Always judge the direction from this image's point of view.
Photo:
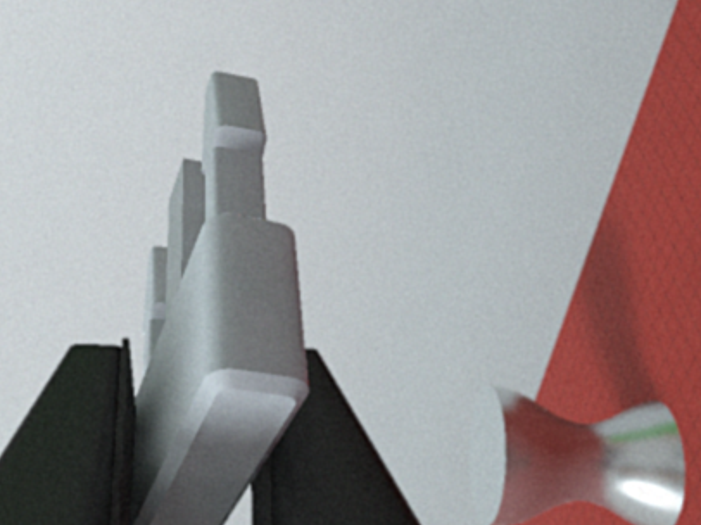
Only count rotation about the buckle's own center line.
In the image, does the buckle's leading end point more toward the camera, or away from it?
Away
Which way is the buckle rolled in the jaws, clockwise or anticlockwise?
Clockwise
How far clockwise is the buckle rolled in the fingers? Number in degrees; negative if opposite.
+14
